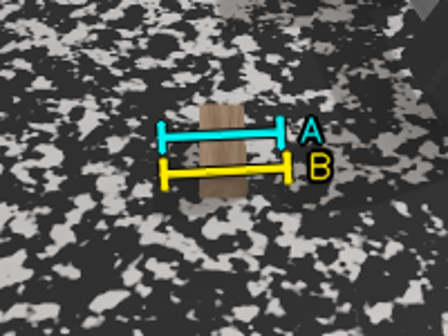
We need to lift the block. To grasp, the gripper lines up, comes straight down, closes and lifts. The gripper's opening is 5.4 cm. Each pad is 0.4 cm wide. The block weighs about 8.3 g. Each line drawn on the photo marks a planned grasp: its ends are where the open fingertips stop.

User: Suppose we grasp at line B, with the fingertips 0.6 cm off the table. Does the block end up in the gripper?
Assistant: Yes
